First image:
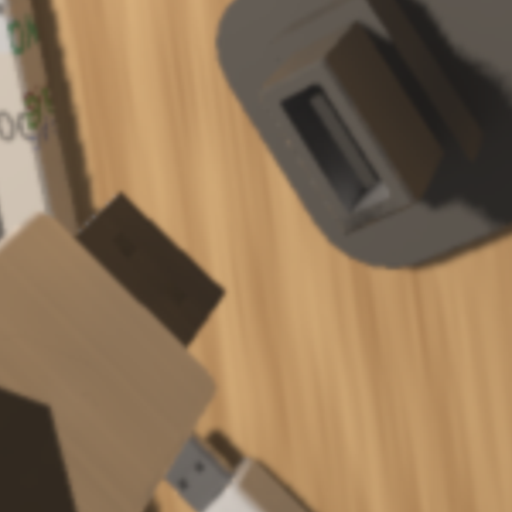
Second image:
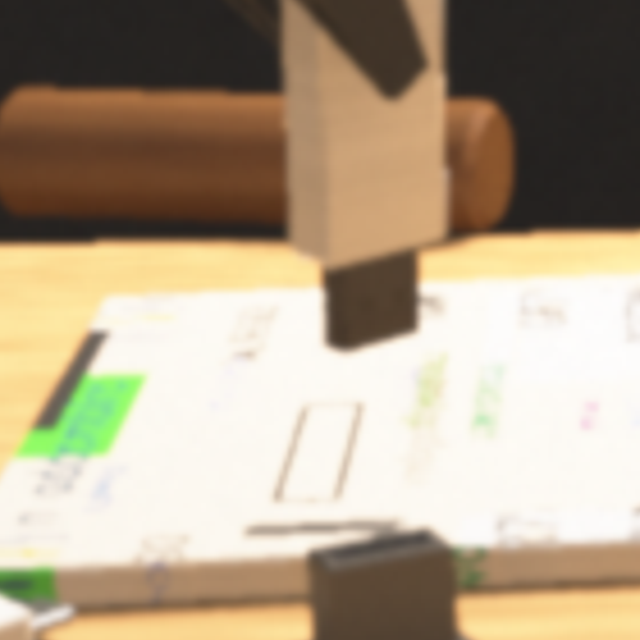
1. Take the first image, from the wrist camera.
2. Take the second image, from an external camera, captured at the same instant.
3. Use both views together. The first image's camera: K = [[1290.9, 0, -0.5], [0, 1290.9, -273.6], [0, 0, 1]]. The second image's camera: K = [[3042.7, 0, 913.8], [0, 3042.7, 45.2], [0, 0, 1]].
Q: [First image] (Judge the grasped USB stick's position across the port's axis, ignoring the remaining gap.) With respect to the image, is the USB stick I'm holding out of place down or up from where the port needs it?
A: down
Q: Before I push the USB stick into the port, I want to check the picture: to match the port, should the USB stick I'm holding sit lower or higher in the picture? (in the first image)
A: higher
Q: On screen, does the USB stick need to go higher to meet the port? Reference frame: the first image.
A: Yes
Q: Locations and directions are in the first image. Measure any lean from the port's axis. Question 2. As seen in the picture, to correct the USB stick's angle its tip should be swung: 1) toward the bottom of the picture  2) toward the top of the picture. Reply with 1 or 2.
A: 2
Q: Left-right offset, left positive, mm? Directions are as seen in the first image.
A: 8.7 mm
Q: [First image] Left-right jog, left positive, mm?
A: -8.7 mm
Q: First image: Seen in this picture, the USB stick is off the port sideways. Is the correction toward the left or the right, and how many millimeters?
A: Toward the right, 8.7 mm
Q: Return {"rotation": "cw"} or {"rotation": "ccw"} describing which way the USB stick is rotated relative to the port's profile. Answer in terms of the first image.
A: {"rotation": "ccw"}
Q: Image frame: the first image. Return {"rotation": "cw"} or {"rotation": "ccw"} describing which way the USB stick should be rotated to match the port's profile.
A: {"rotation": "cw"}
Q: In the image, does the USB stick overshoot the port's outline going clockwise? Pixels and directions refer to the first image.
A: No.
